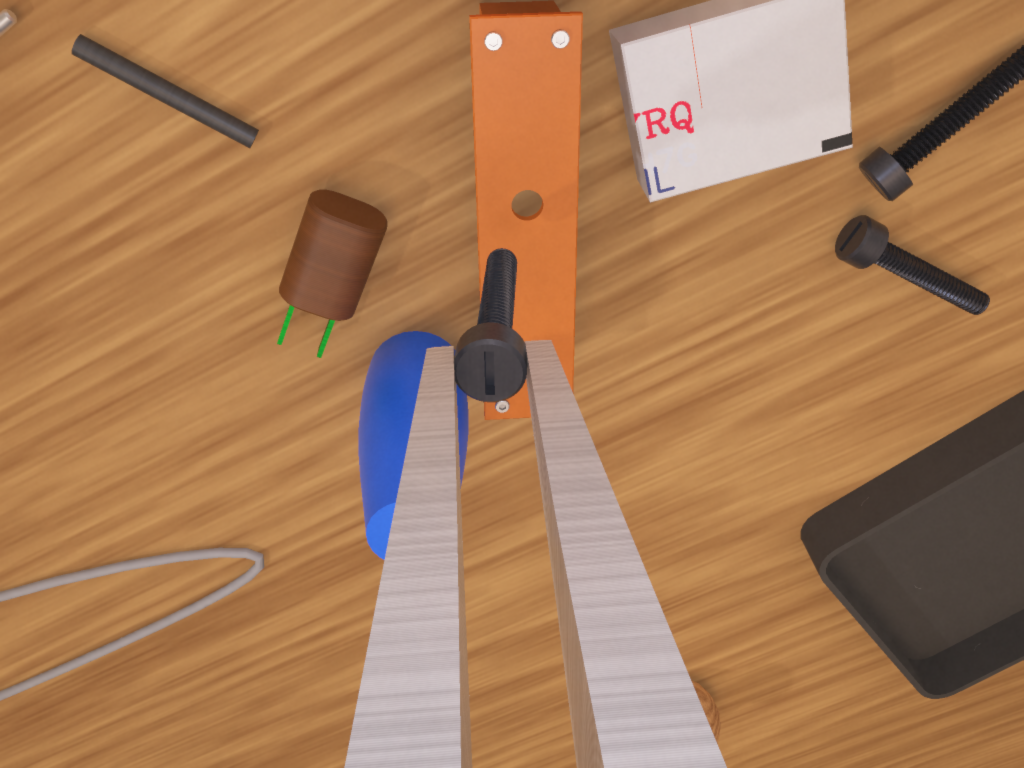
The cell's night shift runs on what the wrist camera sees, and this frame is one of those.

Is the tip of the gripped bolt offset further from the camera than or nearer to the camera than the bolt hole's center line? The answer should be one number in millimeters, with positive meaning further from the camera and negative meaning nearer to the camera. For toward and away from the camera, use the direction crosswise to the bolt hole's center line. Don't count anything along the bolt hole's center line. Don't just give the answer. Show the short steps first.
Tip at x=502, y=261, bolt hole at x=527, y=205
Gap along the axis ≈ 17.1 mm
Pushed straight in, it lands at x=498, y=235
Its miss has a component of 24.2 px further from the camera
Scale that way ≈ 3.51 px/mm
Offset = 24.2 / 3.51 = 6.9 mm
So: 6.9
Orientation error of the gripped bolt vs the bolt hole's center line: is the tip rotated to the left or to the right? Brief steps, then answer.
Tip at x=502, y=261
50 mm back along its center line: x=490, y=362
If it were straight, that would be at x=516, y=361
The difference has a component of 25.4 px to the left
At about 4.82 px/mm, that's 25.4 / 4.82 = 5.3 mm
Its rear end leans asin(5.3 / 50) = 6° that way, so its tip points to the right
So: Right
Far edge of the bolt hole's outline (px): x=529, y=220
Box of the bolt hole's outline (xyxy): [511, 190, 543, 220]
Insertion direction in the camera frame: [-0.06, -0.53, 0.85]
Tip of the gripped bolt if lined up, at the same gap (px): x=533, y=229
